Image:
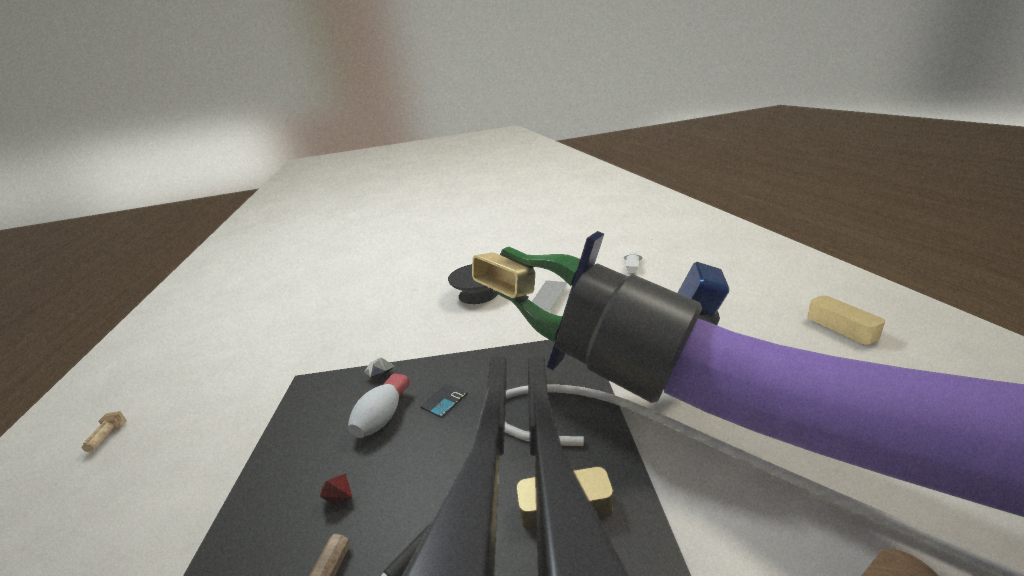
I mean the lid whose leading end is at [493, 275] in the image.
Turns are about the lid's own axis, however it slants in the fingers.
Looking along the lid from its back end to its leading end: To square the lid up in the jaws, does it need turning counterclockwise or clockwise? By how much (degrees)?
Counterclockwise, 13°

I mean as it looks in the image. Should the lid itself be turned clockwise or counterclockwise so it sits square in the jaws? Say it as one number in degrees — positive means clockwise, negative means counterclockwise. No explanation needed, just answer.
13
